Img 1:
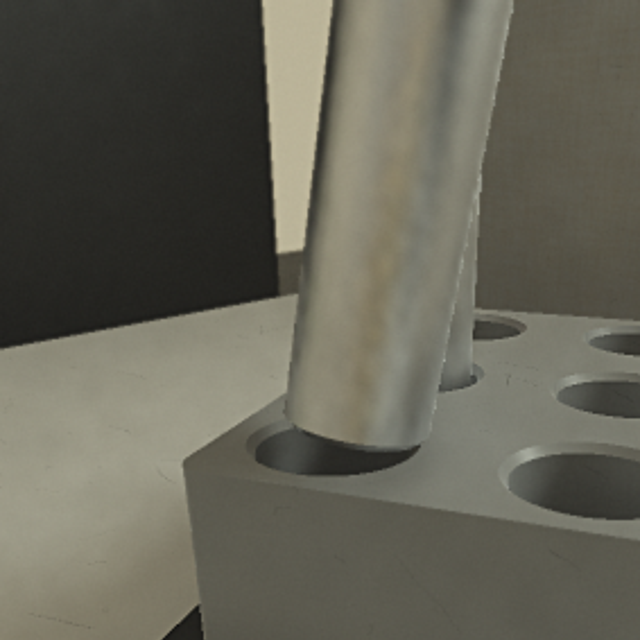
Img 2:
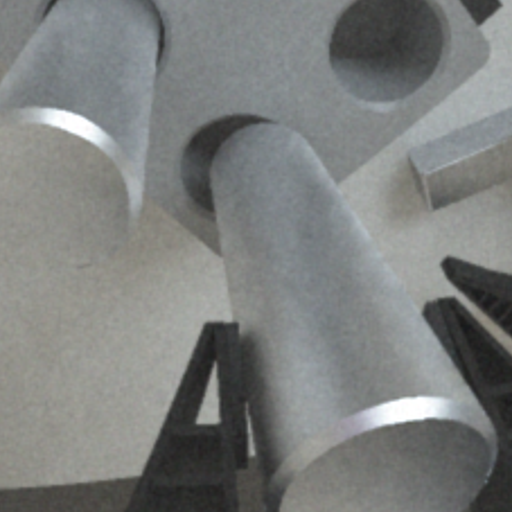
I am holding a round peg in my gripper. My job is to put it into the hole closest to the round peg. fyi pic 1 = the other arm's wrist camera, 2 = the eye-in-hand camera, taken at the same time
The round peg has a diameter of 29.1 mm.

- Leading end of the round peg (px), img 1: (356, 429)
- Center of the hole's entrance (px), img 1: (333, 441)
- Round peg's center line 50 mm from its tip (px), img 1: (398, 155)
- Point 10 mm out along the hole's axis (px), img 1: (331, 394)
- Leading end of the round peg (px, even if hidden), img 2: (263, 172)
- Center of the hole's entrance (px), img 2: (238, 172)
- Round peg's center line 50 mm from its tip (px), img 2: (297, 260)
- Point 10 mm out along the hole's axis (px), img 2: (241, 191)
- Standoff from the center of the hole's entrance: 4.4 mm
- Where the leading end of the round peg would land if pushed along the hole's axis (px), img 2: (261, 164)
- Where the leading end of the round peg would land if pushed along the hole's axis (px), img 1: (356, 449)
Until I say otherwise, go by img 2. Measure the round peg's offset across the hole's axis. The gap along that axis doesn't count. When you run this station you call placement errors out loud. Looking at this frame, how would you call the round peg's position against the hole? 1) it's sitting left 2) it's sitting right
2
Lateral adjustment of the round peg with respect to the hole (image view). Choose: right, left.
Left
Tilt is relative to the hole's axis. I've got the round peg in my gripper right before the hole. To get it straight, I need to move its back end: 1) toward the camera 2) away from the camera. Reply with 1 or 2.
2
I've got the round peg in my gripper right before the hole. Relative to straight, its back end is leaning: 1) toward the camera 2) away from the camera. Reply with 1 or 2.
1
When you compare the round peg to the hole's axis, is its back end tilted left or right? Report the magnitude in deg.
Right, 3°
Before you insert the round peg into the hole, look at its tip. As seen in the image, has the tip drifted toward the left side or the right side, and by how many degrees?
The left side, 3 degrees
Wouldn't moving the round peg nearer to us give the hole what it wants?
No
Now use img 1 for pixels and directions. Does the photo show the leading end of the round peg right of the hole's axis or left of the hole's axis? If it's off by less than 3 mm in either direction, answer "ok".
Right
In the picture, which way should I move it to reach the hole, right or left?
left
